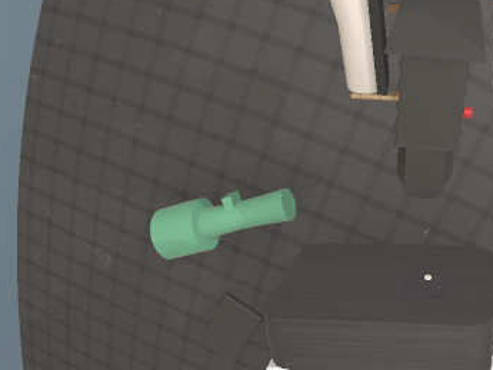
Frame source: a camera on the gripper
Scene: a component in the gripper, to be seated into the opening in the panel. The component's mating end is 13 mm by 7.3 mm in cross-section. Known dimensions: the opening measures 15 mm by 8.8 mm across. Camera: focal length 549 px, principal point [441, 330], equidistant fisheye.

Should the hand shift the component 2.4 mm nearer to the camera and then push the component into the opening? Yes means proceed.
No. That move goes the wrong way. Tilt the component's rear end 5° to the left and 8° further from the camera, pivoting on its tip. Twist it 4° clockwise, as seen from its rear end. Move the component 2.4 mm further from the camera. Then push it straight in.
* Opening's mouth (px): [425, 290]
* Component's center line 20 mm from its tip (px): [429, 111]
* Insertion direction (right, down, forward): [0.00, 0.84, 0.54]
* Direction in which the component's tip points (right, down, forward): [-0.10, 0.77, 0.64]
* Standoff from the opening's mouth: 26.8 mm
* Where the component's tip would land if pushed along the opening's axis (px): [423, 295]
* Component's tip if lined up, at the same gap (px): [423, 190]
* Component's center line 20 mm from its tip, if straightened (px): [421, 108]
